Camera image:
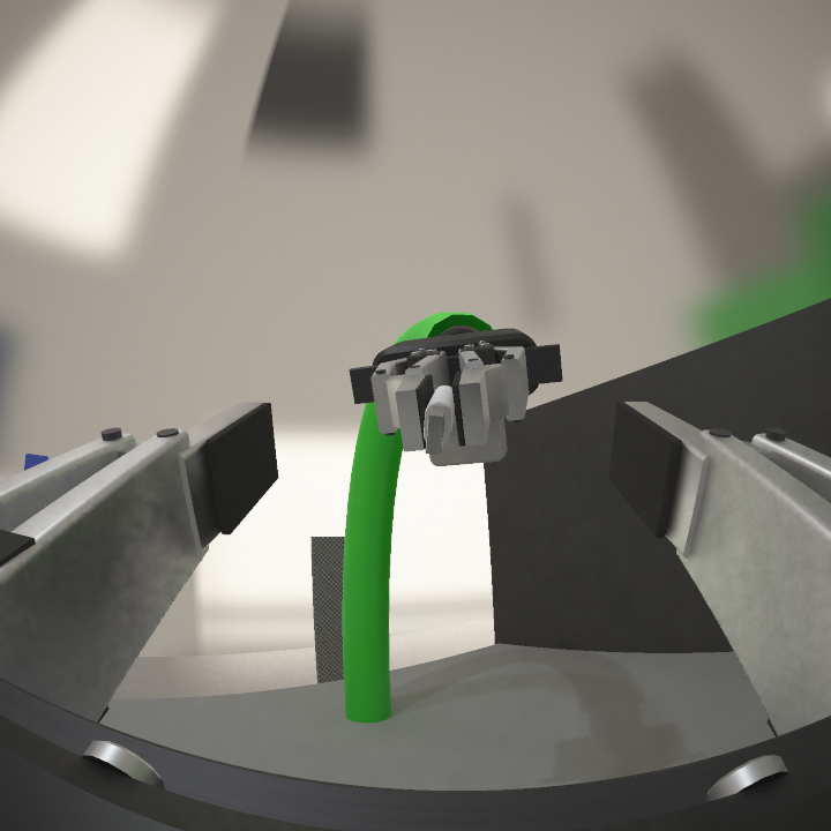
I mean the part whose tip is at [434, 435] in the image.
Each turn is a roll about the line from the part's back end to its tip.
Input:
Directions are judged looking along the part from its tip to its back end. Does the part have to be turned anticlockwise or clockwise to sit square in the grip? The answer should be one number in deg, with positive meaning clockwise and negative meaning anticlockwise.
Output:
-12
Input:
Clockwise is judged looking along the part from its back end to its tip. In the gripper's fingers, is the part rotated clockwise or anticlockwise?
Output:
Anticlockwise
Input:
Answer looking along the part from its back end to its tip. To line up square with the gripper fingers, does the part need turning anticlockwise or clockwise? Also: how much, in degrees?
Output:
Clockwise, 12°
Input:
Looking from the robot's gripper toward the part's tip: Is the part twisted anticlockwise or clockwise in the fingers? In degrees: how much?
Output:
Anticlockwise, 12°
